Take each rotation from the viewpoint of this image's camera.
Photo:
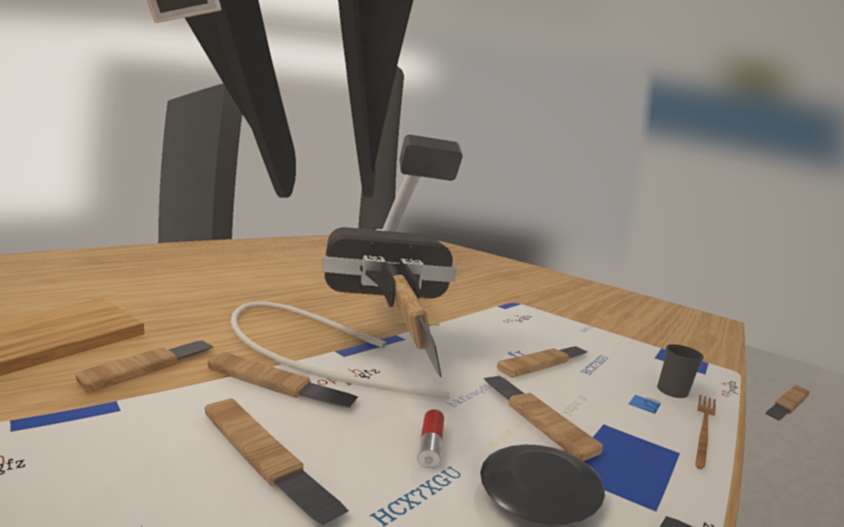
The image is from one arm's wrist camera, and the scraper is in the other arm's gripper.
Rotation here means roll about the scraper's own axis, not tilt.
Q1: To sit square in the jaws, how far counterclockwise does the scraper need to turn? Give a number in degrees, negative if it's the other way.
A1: -17.8

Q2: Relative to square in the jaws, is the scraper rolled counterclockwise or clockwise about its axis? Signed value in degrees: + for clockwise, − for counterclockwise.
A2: -17.8
